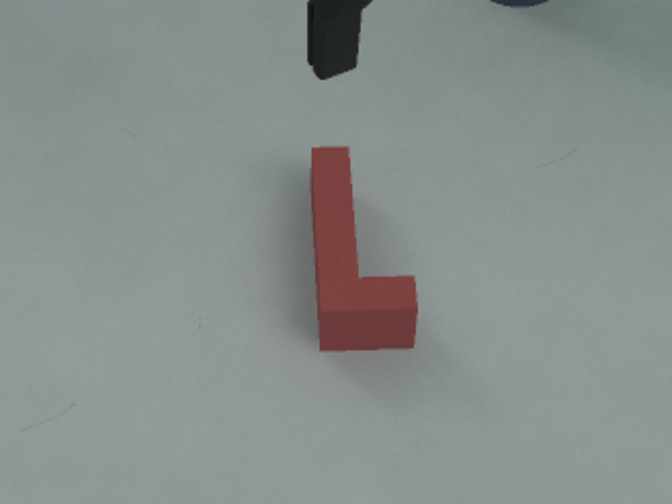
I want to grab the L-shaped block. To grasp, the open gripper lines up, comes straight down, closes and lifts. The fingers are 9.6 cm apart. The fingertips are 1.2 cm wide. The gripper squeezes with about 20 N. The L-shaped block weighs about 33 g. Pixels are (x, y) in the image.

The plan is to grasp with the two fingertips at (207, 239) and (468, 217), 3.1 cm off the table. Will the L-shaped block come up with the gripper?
No
